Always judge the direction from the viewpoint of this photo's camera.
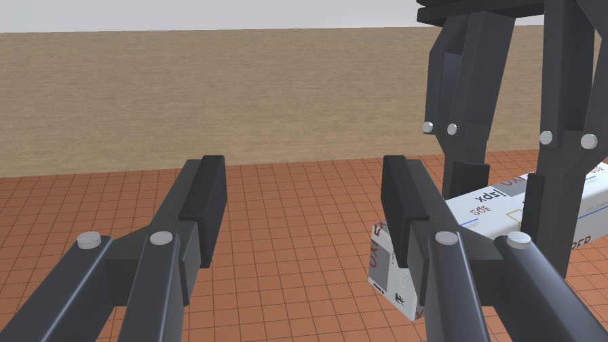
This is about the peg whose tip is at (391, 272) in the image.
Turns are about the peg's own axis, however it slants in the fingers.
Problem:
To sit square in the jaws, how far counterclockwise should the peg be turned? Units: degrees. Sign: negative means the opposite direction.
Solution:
+17
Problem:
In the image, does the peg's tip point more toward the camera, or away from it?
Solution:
Toward
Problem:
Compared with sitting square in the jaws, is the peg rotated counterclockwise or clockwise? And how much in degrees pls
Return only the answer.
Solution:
17 degrees clockwise
